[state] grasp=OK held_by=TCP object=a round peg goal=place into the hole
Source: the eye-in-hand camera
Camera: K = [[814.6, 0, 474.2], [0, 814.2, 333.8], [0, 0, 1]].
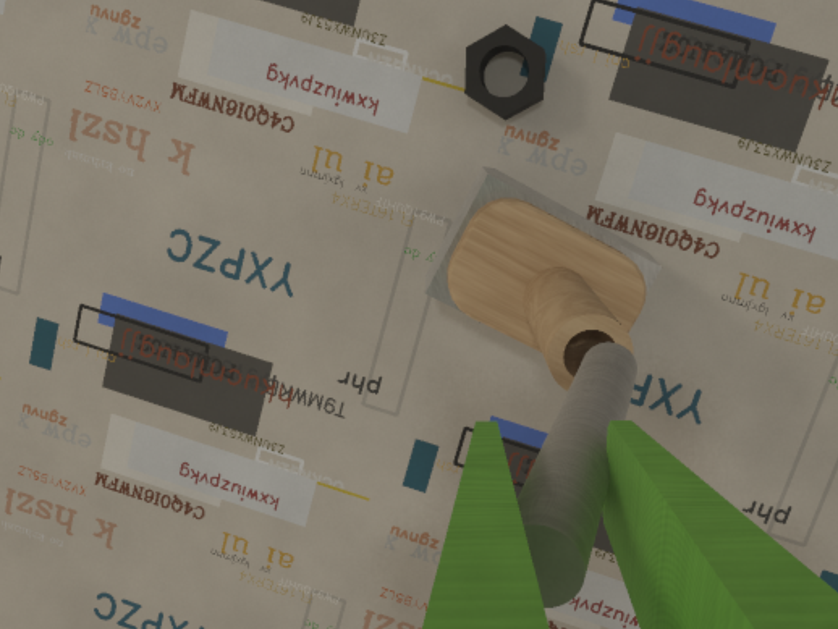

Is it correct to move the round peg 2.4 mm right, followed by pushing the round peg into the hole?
Not yet. That move goes the wrong way. Swing the round peg's back end 18° right, pivoting on its leading end. Shift the round peg 2.4 mm left. Then slide it straight in.
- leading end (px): (609, 368)
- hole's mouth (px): (590, 356)
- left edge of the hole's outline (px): (563, 356)
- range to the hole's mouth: 18.1 cm
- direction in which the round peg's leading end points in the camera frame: [0.27, -0.28, 0.92]
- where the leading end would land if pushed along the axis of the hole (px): (601, 356)
